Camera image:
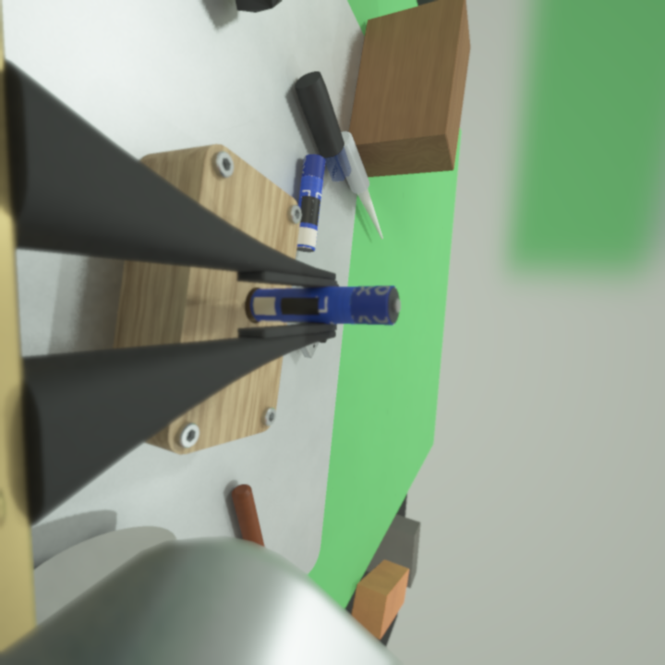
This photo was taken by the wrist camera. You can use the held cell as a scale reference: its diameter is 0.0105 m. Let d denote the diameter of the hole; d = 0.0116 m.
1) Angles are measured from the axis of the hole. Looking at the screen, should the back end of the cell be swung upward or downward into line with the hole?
downward
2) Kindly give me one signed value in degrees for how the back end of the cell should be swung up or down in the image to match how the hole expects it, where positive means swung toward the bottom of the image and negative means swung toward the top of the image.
+4°
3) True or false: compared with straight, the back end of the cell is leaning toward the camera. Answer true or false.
true
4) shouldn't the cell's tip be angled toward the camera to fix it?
yes
